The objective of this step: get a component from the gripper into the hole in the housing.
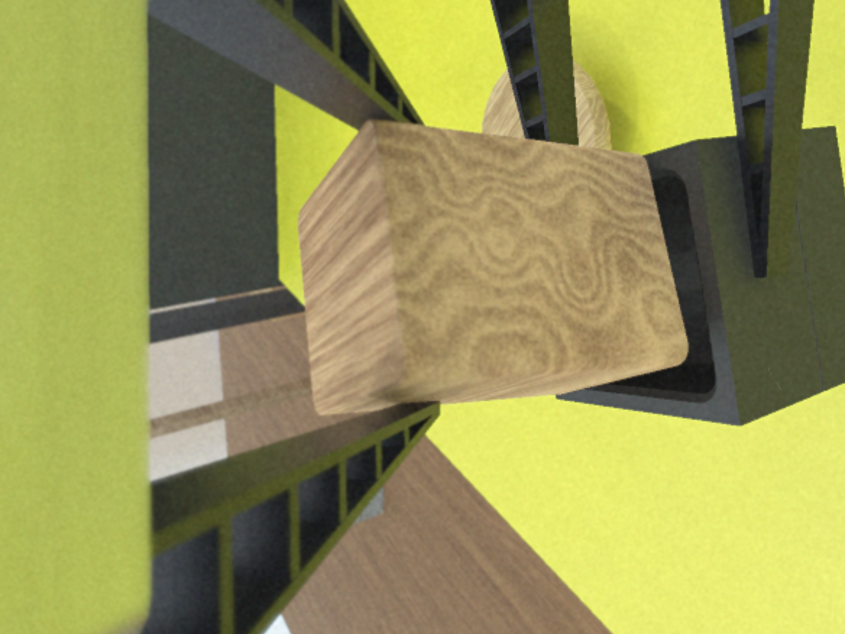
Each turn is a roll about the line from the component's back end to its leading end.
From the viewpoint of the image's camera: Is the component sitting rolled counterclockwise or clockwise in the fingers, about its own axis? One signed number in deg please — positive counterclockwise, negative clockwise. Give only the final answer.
14
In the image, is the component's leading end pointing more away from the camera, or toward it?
away
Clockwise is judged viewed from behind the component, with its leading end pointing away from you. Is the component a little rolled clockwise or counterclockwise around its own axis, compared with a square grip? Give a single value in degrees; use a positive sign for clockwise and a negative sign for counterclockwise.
-14
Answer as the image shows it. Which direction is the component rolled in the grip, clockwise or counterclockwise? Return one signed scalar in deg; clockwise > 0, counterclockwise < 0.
-14
